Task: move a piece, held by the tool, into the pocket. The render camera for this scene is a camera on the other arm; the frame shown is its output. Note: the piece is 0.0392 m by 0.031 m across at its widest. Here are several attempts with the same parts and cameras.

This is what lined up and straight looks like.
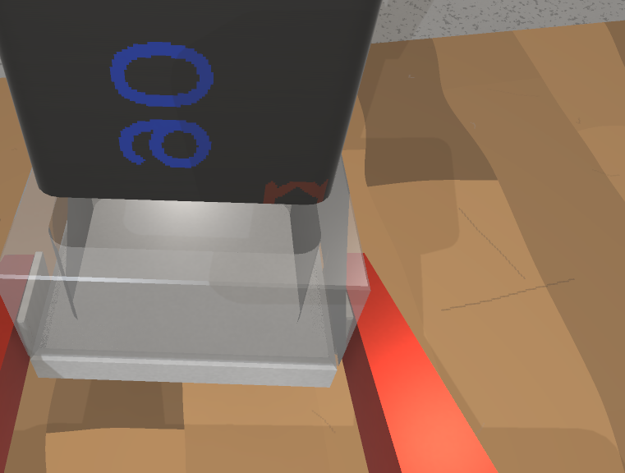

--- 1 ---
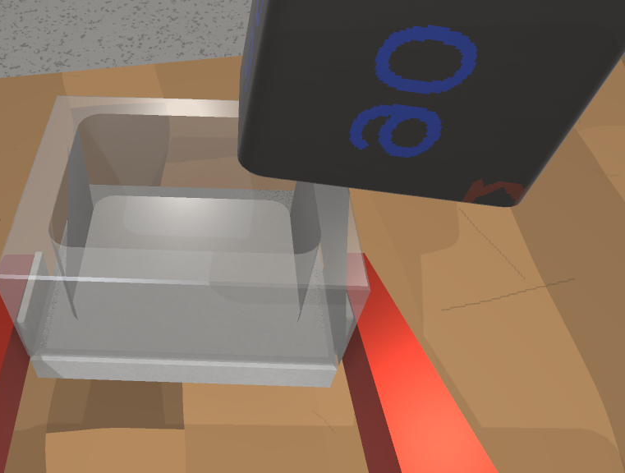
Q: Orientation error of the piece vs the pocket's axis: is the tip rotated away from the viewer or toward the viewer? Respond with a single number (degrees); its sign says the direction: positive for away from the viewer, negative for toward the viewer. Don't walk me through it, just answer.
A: -5
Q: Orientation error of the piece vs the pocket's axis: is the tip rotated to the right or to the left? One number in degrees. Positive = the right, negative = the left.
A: -5
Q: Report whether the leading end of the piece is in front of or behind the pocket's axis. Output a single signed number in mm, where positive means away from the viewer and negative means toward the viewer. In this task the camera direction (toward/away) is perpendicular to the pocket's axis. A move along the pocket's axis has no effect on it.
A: +7
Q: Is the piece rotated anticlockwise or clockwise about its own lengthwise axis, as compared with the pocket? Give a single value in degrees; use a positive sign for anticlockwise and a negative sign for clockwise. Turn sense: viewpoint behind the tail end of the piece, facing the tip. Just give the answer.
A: -2
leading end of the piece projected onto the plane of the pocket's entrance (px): [353, 169]
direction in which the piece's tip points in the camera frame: [-0.11, 0.69, 0.71]
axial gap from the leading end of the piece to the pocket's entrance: 8 mm

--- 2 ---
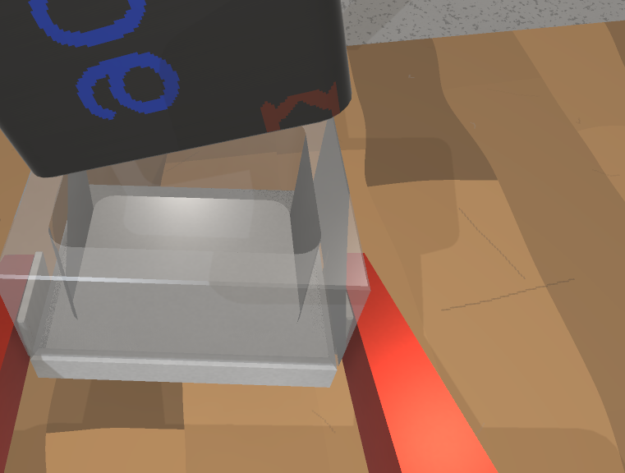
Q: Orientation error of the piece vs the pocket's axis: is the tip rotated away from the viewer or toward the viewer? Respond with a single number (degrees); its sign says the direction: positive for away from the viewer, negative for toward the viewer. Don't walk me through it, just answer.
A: 0
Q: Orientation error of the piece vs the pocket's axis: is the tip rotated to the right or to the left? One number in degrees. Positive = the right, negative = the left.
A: +18
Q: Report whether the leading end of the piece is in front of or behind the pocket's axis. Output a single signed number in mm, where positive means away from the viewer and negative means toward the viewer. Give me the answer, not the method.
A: -2
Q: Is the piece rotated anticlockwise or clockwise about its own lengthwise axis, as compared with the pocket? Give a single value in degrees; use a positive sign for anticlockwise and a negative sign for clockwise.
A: -2
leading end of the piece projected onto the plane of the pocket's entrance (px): [188, 185]
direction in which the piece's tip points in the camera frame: [0.30, 0.61, 0.73]
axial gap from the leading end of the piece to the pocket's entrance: 20 mm

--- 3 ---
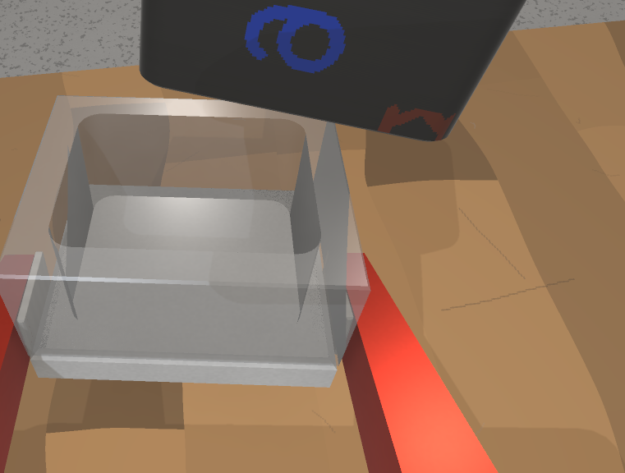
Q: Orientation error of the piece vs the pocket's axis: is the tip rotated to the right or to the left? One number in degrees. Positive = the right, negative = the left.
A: -6
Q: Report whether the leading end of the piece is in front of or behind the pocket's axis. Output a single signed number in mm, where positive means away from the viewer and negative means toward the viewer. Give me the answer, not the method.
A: +6
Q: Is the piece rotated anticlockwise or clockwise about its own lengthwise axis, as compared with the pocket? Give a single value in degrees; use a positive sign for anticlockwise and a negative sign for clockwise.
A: -8
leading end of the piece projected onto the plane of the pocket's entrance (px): [281, 159]
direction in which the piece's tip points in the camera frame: [-0.12, 0.64, 0.76]
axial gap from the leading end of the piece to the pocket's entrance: 19 mm

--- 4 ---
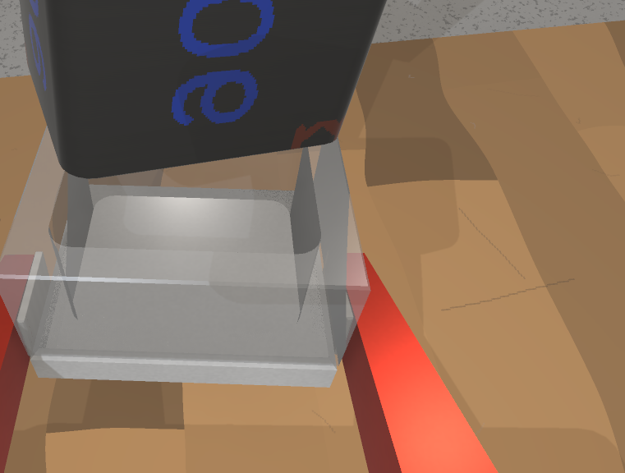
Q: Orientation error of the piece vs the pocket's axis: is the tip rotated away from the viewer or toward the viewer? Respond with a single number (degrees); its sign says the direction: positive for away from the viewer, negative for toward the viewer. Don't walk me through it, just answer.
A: -2
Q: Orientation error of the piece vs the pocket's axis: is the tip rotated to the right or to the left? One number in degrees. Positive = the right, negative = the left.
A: -6
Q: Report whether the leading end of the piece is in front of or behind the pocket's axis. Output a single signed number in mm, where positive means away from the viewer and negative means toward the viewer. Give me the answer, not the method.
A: +3
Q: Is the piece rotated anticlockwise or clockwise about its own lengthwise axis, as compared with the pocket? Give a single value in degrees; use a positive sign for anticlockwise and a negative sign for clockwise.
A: +23
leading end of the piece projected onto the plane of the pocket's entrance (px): [180, 164]
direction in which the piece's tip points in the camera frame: [-0.12, 0.68, 0.72]
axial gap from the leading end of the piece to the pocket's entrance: 13 mm

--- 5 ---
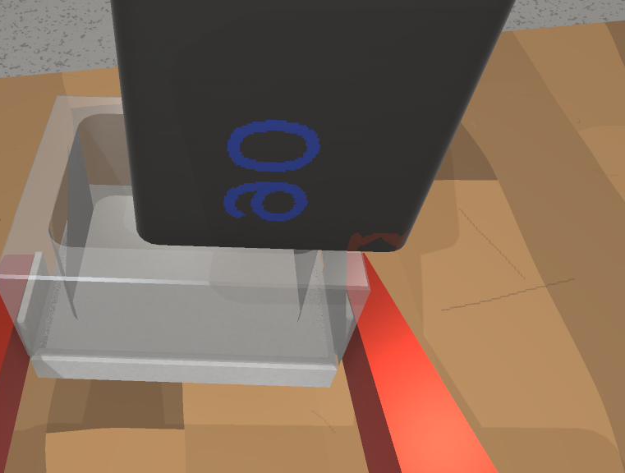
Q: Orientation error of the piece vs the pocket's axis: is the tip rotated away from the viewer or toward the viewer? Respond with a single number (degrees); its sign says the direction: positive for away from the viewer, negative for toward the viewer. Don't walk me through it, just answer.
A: 0
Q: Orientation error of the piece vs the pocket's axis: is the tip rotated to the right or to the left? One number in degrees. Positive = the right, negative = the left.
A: 0
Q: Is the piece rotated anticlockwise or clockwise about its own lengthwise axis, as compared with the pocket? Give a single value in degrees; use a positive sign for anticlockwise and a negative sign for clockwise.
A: 0
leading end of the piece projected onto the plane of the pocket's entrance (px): [266, 177]
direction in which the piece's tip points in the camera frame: [-0.01, 0.65, 0.76]
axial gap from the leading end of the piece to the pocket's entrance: 0 mm

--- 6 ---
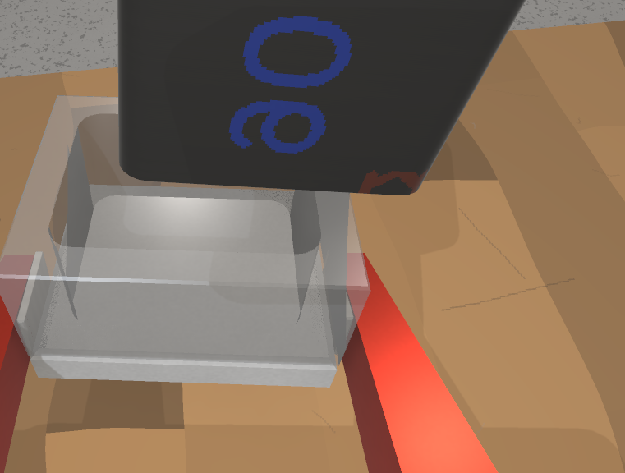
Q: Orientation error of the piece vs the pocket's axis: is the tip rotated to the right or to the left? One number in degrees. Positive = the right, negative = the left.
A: -6
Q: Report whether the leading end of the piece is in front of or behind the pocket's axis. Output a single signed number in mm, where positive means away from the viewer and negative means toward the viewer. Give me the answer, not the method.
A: 0
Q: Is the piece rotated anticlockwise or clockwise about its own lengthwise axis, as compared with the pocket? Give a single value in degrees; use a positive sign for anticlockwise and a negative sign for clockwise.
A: +4
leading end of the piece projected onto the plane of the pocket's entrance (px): [255, 179]
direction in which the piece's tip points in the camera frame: [-0.11, 0.65, 0.76]
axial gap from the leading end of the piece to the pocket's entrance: 12 mm

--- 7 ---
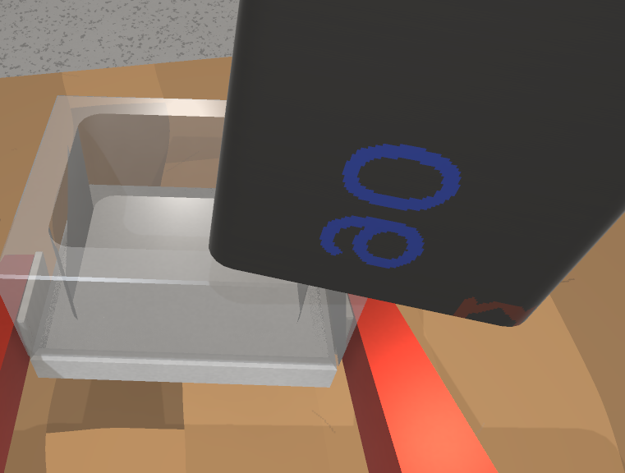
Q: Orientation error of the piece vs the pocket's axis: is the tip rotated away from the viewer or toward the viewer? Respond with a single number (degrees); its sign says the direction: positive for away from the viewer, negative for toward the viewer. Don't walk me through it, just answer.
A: -2
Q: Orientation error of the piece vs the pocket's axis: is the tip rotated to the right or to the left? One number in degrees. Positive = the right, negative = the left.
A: -3
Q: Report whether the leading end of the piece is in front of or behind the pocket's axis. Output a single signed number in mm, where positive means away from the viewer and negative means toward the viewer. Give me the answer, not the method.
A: -8
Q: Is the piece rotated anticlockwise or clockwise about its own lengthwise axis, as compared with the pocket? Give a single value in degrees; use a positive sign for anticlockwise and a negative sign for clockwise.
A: -10
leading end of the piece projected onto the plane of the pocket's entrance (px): [355, 236]
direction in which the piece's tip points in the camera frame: [-0.07, 0.67, 0.74]
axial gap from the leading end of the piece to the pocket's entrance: 5 mm
